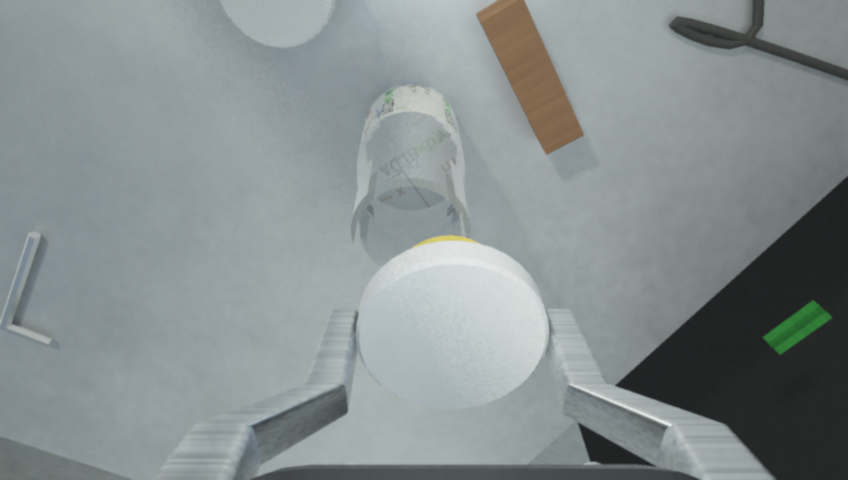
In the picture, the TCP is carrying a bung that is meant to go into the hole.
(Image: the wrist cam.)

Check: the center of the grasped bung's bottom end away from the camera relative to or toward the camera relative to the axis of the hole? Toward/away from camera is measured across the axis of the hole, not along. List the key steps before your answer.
Leading end at (448, 282), hole at (410, 232)
Gap along the axis ≈ 32.4 mm
Pushed straight in, it lands at (442, 225)
Its miss has a component of 5.4 px toward the camera
Scale that way ≈ 2.61 px/mm
Offset = 5.4 / 2.61 = 2.1 mm
So: toward

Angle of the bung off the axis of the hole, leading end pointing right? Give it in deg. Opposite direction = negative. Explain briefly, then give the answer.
Leading end at (448, 282)
20 mm back along its center line: (451, 328)
If it were straight, that would be at (452, 329)
The difference has a component of 1.4 px left
At about 4.02 px/mm, that's 1.4 / 4.02 = 0.3 mm
Its back end leans asin(0.3 / 20) = 1° that way, so its leading end points right
So: 1

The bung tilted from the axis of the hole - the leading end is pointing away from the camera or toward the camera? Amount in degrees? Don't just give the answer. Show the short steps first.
Leading end at (448, 282)
20 mm back along its center line: (451, 328)
If it were straight, that would be at (452, 329)
The difference has a component of 1.3 px toward the camera
At about 3.11 px/mm, that's 1.3 / 3.11 = 0.4 mm
Its back end leans asin(0.4 / 20) = 1° that way, so its leading end points away from the camera
So: away, 1 deg

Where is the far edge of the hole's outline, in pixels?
(413, 274)

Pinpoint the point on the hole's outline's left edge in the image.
(360, 235)

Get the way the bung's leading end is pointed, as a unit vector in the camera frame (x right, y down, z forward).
[0.00, -0.50, 0.87]

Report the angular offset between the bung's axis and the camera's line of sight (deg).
34 deg

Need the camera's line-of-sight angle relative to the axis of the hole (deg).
30 deg

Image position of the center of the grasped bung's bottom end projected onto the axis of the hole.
(410, 290)

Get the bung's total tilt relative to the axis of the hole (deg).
2 deg
